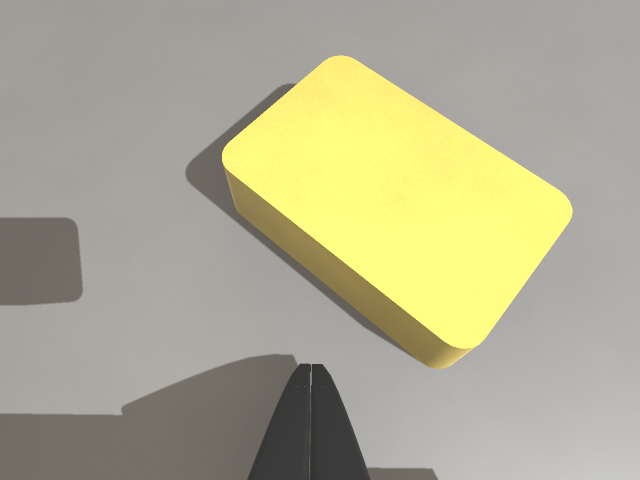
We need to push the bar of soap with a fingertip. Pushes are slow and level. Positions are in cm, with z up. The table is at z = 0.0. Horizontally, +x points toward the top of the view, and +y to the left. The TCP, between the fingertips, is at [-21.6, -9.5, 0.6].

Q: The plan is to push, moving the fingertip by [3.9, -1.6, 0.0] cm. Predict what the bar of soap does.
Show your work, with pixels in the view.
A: The push goes from [310, 387] to [363, 259].
In the view, it goes mostly up.
The center of mass is at [386, 203]. Projected to the push's height, it's at [383, 213].
The push's line passes through the center of mass.
Pushing up, through the center of mass, slides it with almost no turn.
Answer: It slides along with almost no turn.

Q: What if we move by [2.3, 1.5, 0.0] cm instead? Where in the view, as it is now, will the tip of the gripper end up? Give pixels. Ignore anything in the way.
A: [262, 306]
